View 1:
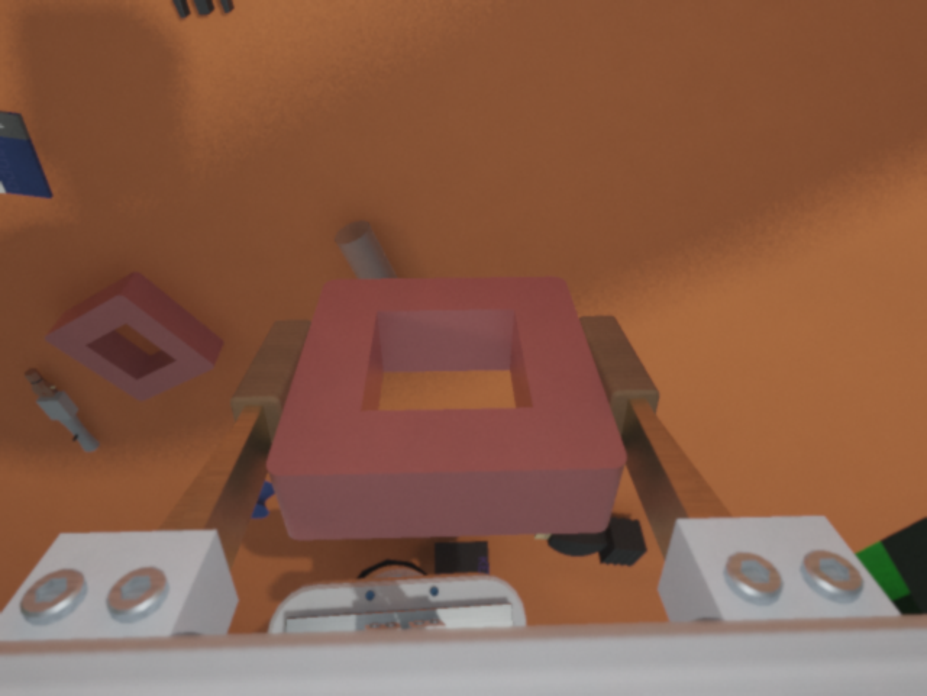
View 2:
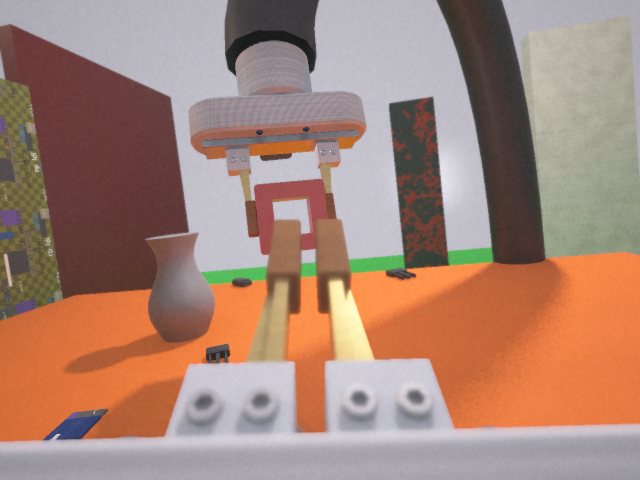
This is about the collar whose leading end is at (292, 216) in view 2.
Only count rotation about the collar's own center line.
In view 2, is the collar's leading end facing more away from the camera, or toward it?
Toward

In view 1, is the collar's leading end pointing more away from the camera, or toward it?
Away
